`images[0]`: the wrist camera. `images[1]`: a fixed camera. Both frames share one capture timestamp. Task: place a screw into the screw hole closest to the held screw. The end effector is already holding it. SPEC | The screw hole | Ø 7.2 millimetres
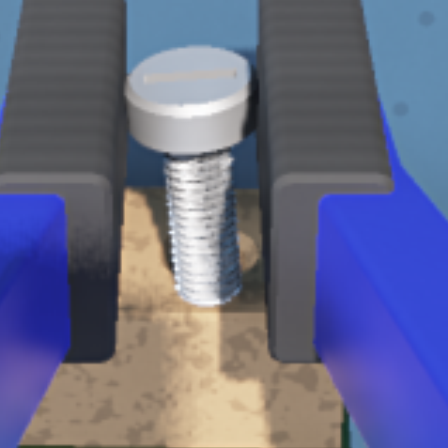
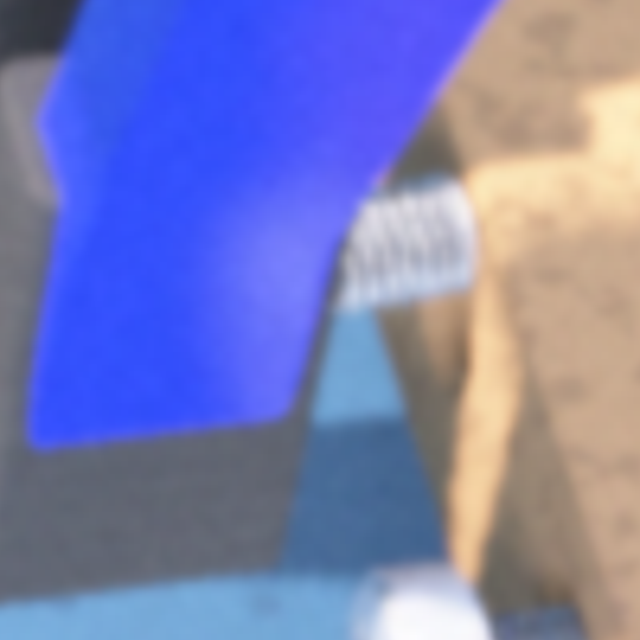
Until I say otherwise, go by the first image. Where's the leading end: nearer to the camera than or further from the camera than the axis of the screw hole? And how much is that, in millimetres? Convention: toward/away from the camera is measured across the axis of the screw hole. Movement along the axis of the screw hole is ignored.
nearer, 6 mm

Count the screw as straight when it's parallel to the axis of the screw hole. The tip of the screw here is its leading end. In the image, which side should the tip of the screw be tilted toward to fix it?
Left

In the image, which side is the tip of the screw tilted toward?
Right

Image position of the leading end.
[209, 287]

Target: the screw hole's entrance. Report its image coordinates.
[208, 252]

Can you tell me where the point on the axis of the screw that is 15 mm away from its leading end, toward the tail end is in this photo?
[196, 144]

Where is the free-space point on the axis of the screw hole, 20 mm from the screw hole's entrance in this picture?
[209, 62]

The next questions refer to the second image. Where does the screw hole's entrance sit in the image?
[446, 307]

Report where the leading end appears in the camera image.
[456, 232]

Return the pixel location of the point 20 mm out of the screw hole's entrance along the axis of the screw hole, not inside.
[62, 355]

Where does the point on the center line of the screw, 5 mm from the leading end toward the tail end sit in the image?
[362, 249]

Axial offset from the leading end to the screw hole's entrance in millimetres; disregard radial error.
0 mm

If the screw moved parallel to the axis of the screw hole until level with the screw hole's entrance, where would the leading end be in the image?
[463, 231]

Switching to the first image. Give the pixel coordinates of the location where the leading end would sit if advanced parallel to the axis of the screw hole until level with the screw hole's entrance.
[209, 291]
